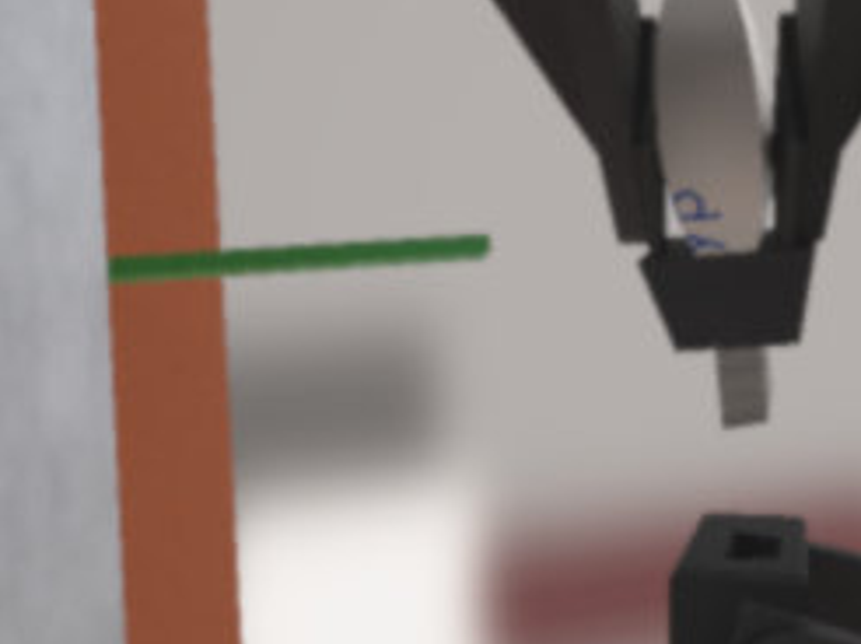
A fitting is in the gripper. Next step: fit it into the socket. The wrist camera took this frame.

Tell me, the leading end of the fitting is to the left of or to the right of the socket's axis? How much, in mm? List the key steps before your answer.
Tip at (749, 409), socket at (753, 545)
Gap along the axis ≈ 21.2 mm
Pushed straight in, it lands at (749, 559)
Its miss has a component of 4.5 px to the left
Scale that way ≈ 6.78 px/mm
Offset = 4.5 / 6.78 = 0.7 mm
Answer: 0.7 mm left
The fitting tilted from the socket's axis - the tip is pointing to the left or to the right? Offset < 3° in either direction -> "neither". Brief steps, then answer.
Tip at (749, 409)
50 mm back along its center line: (715, 63)
If it were straight, that would be at (750, 75)
The difference has a component of 33.3 px to the left
At about 6.88 px/mm, that's 33.3 / 6.88 = 4.8 mm
Its rear end leans asin(4.8 / 50) = 6° that way, so its tip points to the right
Answer: right
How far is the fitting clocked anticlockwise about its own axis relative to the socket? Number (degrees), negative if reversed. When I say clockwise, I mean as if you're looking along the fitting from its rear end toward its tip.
-2
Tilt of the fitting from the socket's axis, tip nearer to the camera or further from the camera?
further
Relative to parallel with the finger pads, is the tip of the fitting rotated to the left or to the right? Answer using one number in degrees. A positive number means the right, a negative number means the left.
5
